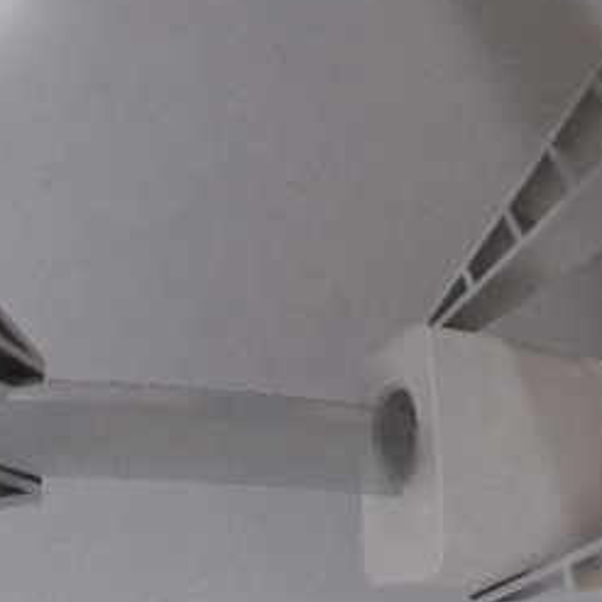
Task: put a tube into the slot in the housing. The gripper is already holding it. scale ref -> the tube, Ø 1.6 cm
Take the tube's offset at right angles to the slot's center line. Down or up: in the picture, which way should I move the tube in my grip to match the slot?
up
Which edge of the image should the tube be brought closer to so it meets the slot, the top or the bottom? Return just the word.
top
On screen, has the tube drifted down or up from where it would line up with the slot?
Down
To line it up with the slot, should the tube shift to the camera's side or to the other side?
the other side
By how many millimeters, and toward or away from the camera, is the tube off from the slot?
5.1 mm toward the camera.
